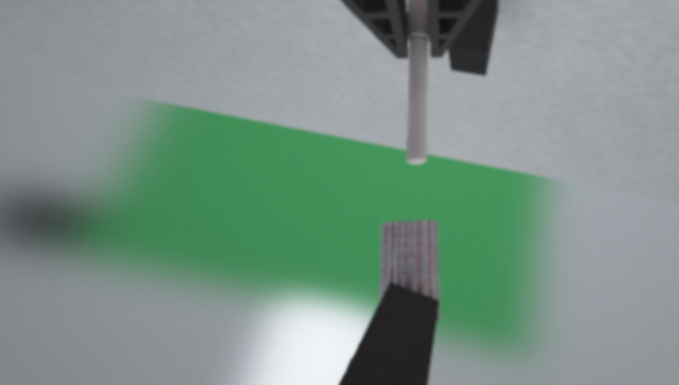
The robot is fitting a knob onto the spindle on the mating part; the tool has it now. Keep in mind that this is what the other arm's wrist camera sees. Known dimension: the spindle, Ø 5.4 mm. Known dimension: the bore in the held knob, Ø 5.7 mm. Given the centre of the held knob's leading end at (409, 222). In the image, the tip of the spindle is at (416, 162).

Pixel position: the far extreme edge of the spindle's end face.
(416, 163)

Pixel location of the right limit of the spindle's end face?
(424, 162)

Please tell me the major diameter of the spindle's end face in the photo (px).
17

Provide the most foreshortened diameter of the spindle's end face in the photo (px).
3

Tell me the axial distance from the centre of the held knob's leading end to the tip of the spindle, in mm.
15

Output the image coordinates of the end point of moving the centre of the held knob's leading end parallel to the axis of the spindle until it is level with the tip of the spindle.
(411, 162)

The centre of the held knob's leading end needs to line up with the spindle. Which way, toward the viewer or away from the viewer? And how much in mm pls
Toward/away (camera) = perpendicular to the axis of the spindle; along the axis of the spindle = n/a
Unclear from this view: probably between 4 mm toward and 6 mm away. I'd look again from closer, or from another side.

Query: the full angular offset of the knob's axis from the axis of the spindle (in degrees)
1
